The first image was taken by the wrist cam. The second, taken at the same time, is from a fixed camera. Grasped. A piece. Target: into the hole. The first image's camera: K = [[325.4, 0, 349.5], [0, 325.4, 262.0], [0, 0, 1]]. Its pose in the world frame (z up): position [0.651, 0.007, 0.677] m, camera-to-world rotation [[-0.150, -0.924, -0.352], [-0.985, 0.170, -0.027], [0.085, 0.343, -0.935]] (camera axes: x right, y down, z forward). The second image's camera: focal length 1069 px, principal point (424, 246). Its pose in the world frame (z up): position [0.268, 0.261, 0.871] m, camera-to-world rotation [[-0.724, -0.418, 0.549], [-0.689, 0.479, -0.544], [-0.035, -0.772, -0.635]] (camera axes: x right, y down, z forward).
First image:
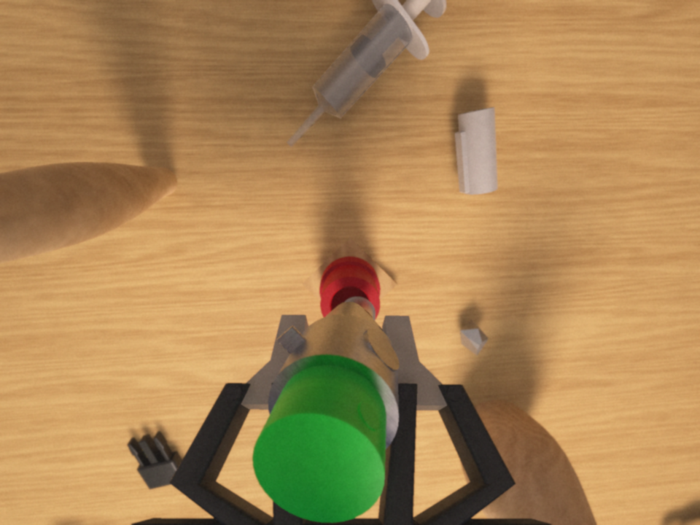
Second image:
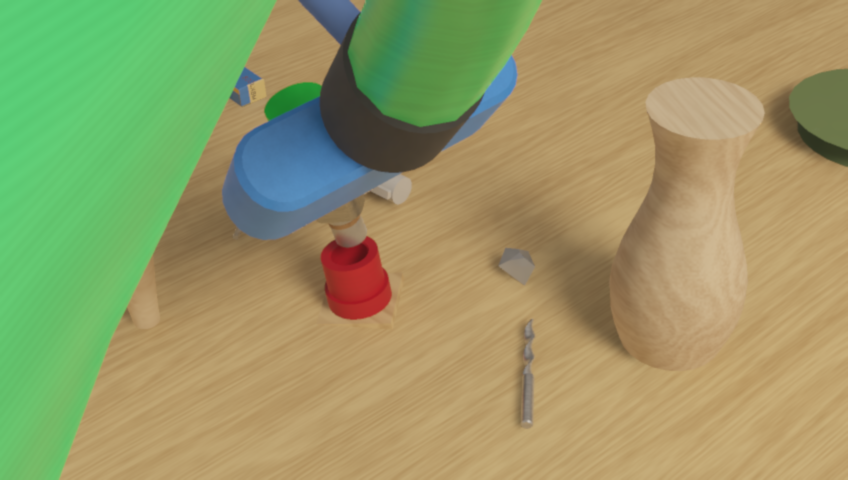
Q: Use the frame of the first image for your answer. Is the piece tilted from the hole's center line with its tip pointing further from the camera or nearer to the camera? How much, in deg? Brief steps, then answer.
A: If it were straight, the piece would be seen about 25° from end-on
It's seen about 24° from end-on
Its back end leans 25 - 24 = 1° nearer to the camera, so its tip points further from the camera
Answer: Further, 1°
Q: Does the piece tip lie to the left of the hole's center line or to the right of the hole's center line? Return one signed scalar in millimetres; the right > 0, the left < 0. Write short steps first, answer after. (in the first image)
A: Tip at (358, 312), hole at (350, 305)
Gap along the axis ≈ 8.1 mm
Pushed straight in, it lands at (357, 305)
Its miss has a component of 7.1 px to the right
Scale that way ≈ 2.12 px/mm
Offset = 7.1 / 2.12 = 3.3 mm
Answer: 3.3
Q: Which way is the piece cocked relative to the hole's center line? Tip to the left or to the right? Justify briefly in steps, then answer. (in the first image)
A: Tip at (358, 312)
50 mm back along its center line: (340, 379)
If it were straight, that would be at (363, 382)
The difference has a component of 22.8 px to the left
At about 3.32 px/mm, that's 22.8 / 3.32 = 6.9 mm
Its back end leans asin(6.9 / 50) = 8° that way, so its tip points to the right
Answer: Right
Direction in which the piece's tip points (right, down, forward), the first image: [0.13, -0.26, 0.96]
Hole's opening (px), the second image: (349, 252)
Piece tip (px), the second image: (351, 236)
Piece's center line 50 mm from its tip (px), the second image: (318, 157)
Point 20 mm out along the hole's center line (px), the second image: (341, 219)
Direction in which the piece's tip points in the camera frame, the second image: [0.26, 0.71, 0.66]
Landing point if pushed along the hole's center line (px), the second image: (354, 249)
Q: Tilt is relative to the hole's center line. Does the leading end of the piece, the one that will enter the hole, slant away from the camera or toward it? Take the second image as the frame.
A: away
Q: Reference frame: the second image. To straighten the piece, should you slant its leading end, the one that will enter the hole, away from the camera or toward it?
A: toward
